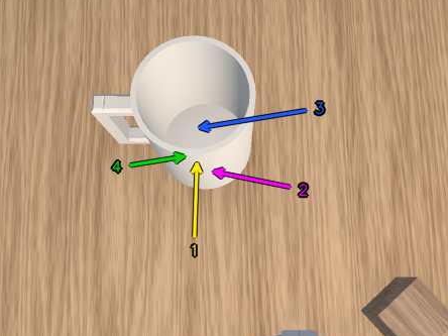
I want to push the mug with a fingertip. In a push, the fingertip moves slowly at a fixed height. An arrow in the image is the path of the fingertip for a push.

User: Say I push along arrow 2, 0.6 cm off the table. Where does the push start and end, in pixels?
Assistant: From (289, 186) to (214, 171)

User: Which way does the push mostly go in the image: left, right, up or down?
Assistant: left

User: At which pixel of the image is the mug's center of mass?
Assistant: (192, 126)

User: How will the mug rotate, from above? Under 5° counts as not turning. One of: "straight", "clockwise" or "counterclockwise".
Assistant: clockwise
